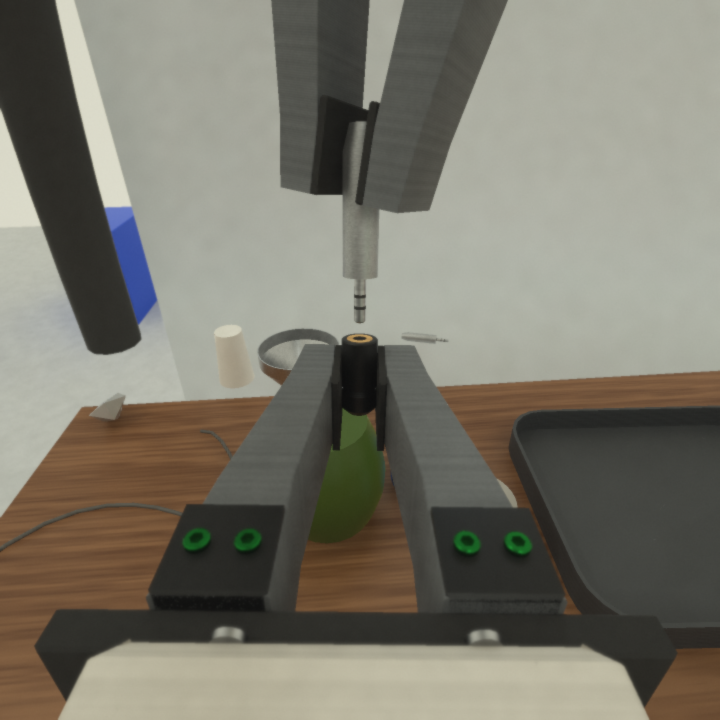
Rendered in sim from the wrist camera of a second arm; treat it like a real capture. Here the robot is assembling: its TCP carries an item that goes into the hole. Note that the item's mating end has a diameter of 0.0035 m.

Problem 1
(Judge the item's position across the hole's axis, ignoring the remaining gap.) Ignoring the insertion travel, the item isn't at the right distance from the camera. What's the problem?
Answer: It's too far from the camera.
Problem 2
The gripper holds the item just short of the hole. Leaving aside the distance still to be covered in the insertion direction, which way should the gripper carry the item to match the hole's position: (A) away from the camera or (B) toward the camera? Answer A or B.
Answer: B
